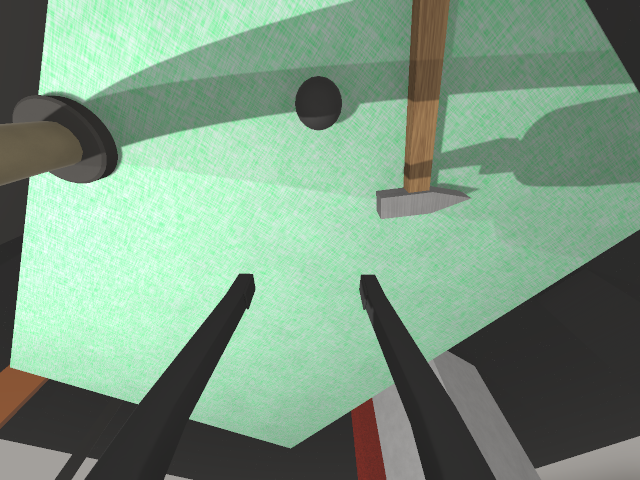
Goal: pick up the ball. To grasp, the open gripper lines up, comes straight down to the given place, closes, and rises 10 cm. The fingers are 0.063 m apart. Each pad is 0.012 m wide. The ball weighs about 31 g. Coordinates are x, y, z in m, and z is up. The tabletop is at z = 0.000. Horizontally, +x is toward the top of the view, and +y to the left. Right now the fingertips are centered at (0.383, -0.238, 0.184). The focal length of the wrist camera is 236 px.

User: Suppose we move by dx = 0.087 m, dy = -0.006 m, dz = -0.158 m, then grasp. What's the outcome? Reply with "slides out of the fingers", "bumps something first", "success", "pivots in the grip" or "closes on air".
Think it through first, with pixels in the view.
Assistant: Open fingertips: (286, 108) and (350, 109)
Their height above the table: 0.027 m
Way in: clear.
The fingers overlap it by 0.020 m from their tips.
Width at the pads: 0.045 m
Once gripped, the pads press on it about 10° from head-on.
Weight: about 31 g
Center of mass: (318, 104), 0.004 m horizontally from the middle of where it's gripped
The pads can hold that.
Answer: success
